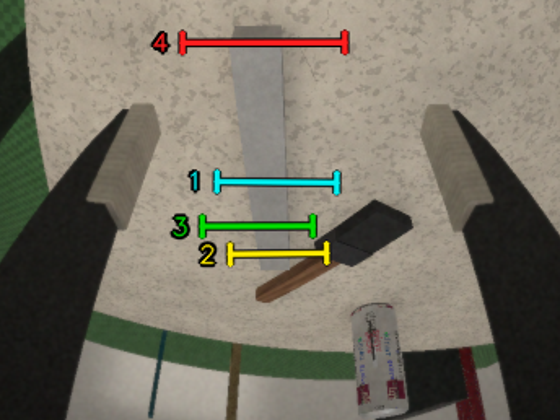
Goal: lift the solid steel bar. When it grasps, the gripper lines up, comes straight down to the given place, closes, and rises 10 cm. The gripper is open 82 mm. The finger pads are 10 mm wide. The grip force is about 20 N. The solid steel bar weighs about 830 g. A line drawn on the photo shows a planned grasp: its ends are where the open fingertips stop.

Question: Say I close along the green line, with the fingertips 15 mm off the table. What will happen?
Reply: It swings in the fingers, since they grip too far from its center of mass.
